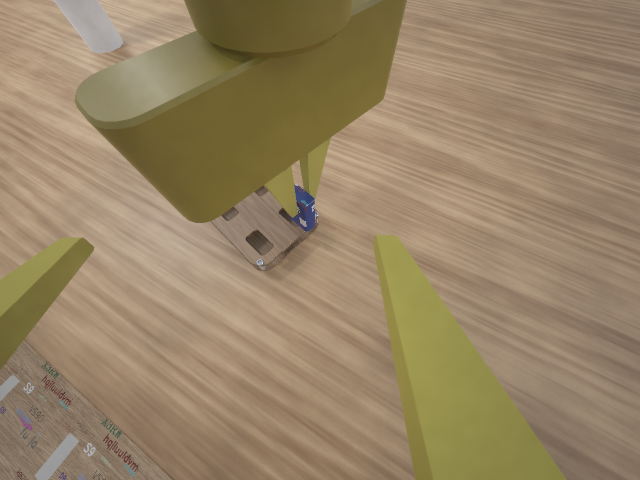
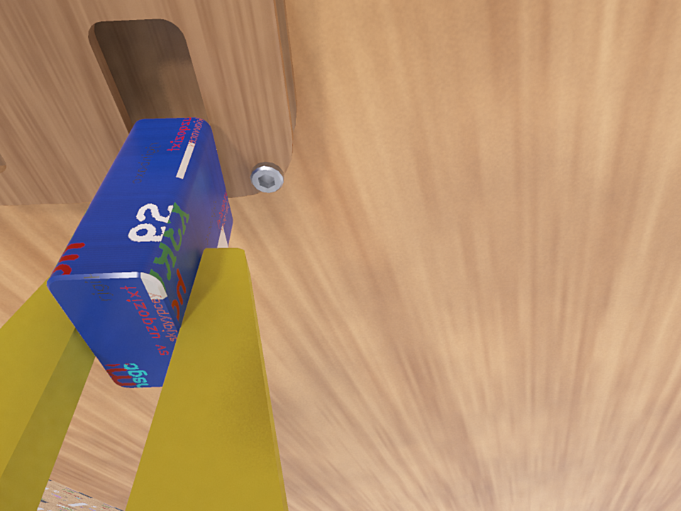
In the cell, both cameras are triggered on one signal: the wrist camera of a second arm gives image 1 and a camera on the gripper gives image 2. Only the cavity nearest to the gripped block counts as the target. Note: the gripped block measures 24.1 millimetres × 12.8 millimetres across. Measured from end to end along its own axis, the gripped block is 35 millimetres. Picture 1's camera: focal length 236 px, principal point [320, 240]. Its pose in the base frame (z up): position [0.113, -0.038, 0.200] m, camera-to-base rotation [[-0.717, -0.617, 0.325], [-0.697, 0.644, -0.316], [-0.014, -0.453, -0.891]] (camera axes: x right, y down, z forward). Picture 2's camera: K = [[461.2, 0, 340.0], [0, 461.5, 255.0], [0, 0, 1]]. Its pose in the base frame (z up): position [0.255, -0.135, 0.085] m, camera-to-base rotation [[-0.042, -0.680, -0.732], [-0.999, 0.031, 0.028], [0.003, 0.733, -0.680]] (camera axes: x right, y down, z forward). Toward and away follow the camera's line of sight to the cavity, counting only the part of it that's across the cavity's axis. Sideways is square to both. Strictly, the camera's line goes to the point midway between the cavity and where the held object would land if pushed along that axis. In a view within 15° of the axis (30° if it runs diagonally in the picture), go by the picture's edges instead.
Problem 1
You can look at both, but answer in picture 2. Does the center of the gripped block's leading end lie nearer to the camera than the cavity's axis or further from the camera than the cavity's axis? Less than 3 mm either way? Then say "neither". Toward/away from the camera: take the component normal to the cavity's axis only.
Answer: further
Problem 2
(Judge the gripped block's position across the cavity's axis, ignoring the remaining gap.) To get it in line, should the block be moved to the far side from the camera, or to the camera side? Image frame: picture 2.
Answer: To the camera side, 9.9 mm.
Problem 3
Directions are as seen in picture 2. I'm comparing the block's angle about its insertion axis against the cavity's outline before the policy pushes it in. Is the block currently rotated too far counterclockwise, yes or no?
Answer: No.
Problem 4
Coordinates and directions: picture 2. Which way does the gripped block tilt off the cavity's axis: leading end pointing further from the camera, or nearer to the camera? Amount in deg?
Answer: 2.9° further
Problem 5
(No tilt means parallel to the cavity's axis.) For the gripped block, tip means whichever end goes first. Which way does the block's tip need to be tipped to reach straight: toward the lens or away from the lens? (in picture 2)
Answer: Toward the lens, by 2.9°.
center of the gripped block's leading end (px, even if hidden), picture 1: [302, 220]
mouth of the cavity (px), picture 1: [292, 215]
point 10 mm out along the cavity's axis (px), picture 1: [290, 209]
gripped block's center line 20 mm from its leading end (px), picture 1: [301, 207]
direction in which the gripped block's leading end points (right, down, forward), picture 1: [0.02, 0.50, 0.87]
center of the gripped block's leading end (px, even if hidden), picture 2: [188, 178]
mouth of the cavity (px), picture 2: [159, 102]
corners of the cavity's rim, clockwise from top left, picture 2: [80, 22], [179, 17], [221, 165], [143, 168]
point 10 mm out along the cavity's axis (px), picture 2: [141, 136]
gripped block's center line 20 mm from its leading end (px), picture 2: [161, 256]
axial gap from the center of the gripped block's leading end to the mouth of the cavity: 3.1 mm
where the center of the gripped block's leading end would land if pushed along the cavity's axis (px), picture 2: [192, 167]
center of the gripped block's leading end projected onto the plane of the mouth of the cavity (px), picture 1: [303, 222]
